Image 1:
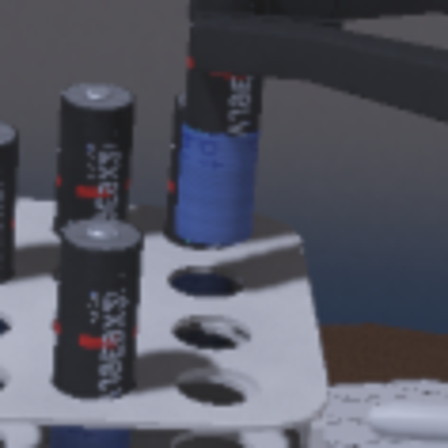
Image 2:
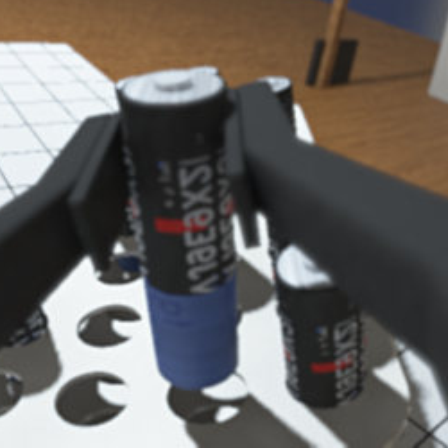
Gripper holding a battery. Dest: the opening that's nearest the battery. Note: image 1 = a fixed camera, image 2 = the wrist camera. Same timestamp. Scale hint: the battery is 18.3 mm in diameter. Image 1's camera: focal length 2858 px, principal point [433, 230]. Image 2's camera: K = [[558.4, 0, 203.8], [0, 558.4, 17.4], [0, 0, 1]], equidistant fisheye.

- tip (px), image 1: [213, 234]
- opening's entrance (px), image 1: [206, 281]
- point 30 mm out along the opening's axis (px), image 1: [215, 168]
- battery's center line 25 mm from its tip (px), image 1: [220, 134]
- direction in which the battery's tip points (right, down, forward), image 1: [-0.09, 0.95, 0.31]
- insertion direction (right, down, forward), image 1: [-0.10, 0.91, 0.40]
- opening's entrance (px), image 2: [206, 393]
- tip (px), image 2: [197, 361]
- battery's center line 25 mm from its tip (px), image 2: [189, 276]
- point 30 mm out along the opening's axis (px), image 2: [184, 303]
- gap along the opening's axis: 12.8 mm
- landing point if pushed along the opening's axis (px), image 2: [206, 395]
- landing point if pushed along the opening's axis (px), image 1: [209, 282]
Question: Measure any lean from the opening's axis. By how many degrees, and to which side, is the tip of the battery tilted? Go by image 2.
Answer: 5° to the left
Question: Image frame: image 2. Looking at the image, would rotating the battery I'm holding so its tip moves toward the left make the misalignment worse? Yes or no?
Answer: Yes
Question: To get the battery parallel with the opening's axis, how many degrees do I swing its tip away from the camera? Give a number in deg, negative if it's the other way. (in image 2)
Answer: -1
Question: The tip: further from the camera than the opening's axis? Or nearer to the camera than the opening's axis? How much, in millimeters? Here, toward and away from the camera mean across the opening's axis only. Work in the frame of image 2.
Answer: 0.8 mm nearer
